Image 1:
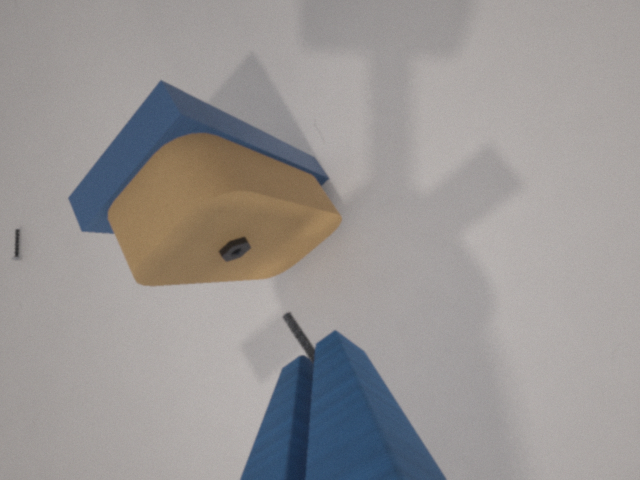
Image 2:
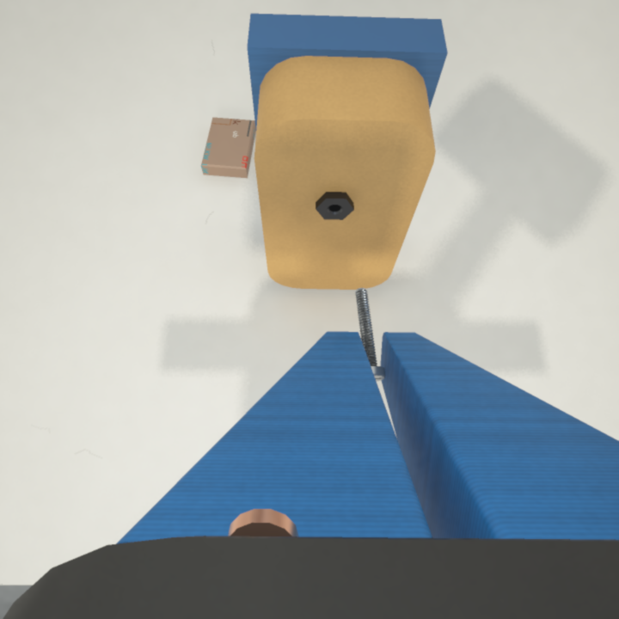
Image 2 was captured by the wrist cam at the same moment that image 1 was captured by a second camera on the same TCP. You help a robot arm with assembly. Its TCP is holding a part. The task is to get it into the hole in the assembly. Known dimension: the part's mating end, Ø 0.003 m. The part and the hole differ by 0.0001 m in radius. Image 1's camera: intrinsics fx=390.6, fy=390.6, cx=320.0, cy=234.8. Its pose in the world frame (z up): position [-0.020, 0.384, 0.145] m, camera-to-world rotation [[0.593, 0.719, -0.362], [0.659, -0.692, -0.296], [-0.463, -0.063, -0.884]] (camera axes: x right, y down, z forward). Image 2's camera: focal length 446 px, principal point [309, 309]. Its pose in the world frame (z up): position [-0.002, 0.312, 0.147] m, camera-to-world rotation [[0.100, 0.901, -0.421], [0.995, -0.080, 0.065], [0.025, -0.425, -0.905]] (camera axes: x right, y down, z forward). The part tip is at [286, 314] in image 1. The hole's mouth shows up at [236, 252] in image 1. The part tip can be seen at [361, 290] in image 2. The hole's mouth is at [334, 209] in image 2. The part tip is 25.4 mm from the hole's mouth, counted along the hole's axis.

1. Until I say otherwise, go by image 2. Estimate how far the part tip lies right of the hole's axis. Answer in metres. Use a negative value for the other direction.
0.0059

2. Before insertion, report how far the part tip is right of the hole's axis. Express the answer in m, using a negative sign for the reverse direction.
0.0059

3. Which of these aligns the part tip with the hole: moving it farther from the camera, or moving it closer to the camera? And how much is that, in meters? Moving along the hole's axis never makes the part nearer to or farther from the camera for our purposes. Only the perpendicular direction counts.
farther, 0.0017 m

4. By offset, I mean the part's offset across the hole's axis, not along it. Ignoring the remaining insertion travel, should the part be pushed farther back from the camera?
Yes.

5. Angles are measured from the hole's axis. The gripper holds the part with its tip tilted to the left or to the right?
The tip is tilted to the left.

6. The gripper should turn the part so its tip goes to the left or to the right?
So the tip goes to the right.

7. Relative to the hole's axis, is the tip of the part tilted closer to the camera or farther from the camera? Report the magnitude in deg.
closer, 1°

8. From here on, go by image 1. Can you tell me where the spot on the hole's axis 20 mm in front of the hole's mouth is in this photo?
[267, 308]

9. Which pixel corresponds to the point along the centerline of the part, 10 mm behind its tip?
[306, 344]

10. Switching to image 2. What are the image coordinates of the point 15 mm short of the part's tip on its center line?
[368, 350]

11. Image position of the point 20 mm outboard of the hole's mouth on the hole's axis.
[336, 275]

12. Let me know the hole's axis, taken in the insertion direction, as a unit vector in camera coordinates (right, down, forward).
[0.01, -0.90, 0.43]

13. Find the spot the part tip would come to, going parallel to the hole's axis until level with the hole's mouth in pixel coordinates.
[357, 204]

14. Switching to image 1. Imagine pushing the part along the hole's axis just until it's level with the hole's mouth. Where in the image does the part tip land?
[244, 240]
